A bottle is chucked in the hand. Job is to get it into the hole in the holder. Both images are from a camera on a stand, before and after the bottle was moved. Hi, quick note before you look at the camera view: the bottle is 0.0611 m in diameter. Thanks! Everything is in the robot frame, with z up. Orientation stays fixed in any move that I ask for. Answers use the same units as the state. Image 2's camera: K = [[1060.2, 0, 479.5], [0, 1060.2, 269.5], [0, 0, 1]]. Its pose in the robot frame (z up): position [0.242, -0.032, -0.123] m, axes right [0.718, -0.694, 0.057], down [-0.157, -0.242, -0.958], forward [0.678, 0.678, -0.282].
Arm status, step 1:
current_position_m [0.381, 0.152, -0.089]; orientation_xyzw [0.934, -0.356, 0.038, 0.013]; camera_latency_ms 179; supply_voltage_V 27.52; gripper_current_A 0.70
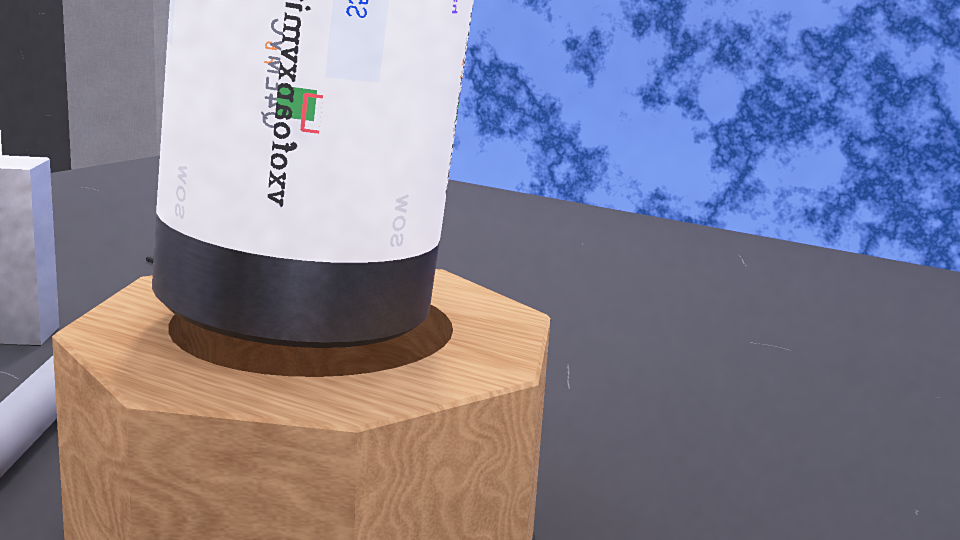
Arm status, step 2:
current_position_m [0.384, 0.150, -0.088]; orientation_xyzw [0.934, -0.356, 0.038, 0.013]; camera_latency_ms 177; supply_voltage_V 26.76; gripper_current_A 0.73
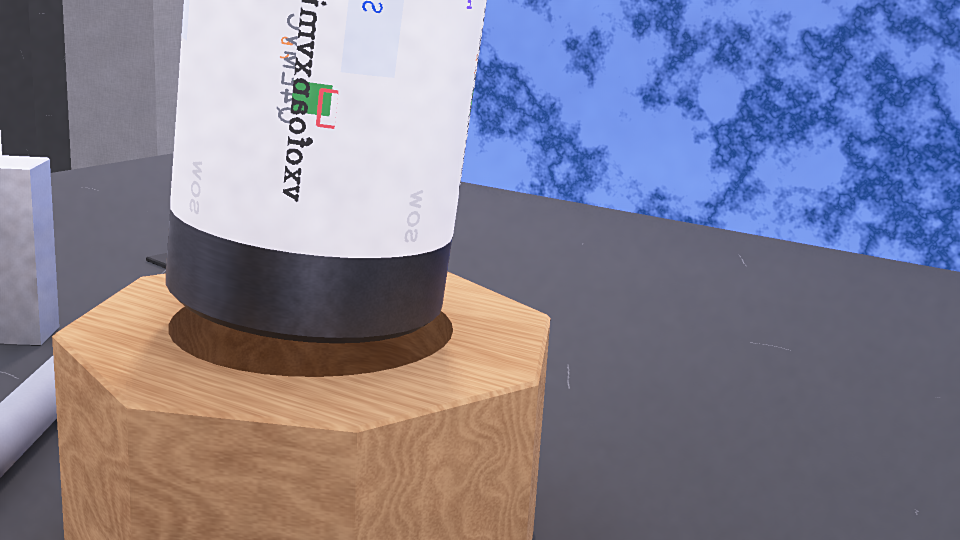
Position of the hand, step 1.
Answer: [0.381, 0.152, -0.089]
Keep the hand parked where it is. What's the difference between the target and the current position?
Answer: [0.000, 0.000, 0.000]
